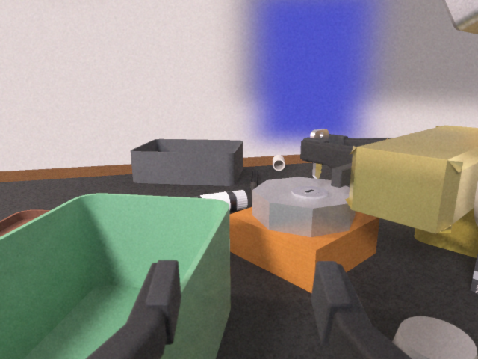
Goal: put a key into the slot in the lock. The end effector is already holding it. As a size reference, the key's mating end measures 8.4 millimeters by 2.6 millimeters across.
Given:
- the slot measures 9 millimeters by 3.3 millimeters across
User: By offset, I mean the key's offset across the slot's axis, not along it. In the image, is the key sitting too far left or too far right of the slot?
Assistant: Right

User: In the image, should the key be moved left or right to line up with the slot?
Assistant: Left

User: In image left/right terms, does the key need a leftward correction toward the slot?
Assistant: Yes
